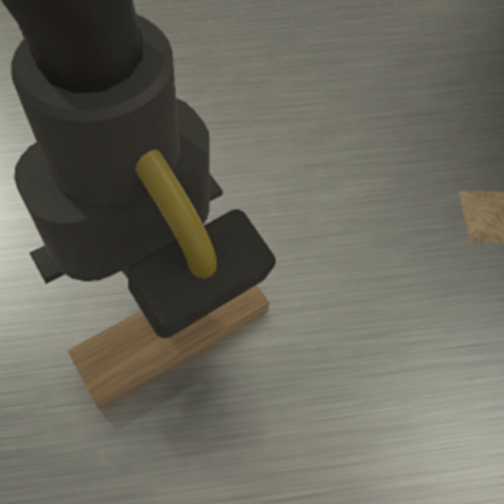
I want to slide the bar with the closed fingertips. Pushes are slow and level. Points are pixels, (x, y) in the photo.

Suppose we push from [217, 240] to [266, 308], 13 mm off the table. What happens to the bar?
It slides, and turns clockwise by about 30° (seen from above).
